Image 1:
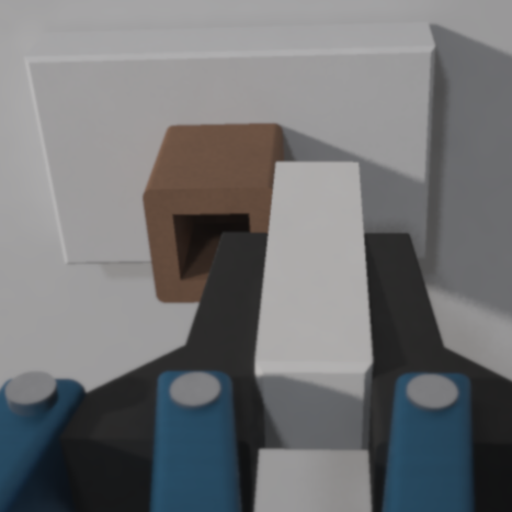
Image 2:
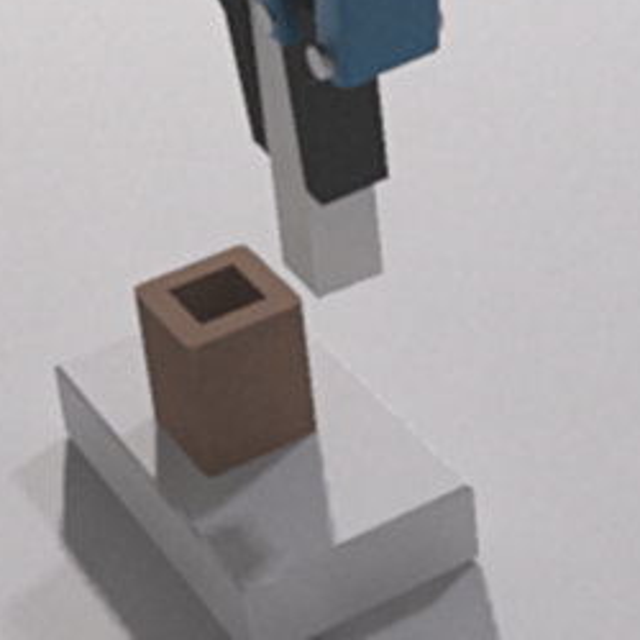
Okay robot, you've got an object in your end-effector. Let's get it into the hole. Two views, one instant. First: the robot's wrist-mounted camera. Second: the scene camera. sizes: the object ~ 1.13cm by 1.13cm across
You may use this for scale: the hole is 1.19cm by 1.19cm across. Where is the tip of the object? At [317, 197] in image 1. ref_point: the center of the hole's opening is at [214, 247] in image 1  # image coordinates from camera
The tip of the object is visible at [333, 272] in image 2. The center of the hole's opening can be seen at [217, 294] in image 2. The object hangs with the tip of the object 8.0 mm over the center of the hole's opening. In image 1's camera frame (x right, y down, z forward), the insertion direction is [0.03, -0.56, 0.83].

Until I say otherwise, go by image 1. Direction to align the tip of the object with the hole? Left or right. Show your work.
Tip at [317, 197], hole at [214, 247]
Gap along the axis ≈ 8.0 mm
Pushed straight in, it lands at [317, 173]
Its miss has a component of 94.0 px right
Scale that way ≈ 6.55 px/mm
Offset = 94.0 / 6.55 = 14.4 mm
Answer: left
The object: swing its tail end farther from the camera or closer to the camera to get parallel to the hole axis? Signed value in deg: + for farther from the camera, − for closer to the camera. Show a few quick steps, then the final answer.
Tip at [317, 197]
30 mm back along its center line: [315, 313]
If it were straight, that would be at [315, 313]
The difference has a component of 0.0 px closer to the camera
At about 7.28 px/mm, that's 0.0 / 7.28 = 0.0 mm
Its tail end leans asin(0.0 / 30) = 0° that way
Answer: 0
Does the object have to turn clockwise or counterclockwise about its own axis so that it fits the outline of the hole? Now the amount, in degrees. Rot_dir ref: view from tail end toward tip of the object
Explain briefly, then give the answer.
Across its tip, its midline runs from [282, 196] to [351, 197]
Matched to the hole, that would run from [282, 197] to [351, 196]
So it's rolled about 1° clockwise
Answer: counterclockwise, 1°
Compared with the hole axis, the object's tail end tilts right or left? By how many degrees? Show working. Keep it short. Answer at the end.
Tip at [317, 197]
30 mm back along its center line: [315, 313]
If it were straight, that would be at [315, 313]
The difference has a component of 0.0 px right
At about 8.66 px/mm, that's 0.0 / 8.66 = 0.0 mm
Its tail end leans asin(0.0 / 30) = 0° that way
Answer: 0°
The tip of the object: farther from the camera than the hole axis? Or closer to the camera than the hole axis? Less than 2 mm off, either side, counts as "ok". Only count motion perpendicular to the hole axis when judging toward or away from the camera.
closer
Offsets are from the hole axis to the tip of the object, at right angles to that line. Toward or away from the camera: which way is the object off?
Toward the camera
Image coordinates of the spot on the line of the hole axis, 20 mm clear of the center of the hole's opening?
[199, 318]
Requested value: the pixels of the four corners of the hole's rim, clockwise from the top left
[172, 214], [249, 213], [253, 279], [180, 280]
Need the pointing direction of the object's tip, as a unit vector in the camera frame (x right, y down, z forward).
[0.03, -0.56, 0.83]
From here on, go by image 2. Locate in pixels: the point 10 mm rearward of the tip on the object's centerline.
[327, 217]
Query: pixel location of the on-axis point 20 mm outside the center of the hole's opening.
[201, 186]
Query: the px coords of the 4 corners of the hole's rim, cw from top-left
[166, 290], [232, 263], [268, 298], [200, 325]
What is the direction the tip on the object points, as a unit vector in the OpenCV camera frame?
[0.08, 0.87, 0.48]
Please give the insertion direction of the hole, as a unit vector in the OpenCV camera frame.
[0.08, 0.87, 0.48]
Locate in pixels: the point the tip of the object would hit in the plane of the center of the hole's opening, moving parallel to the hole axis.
[338, 315]
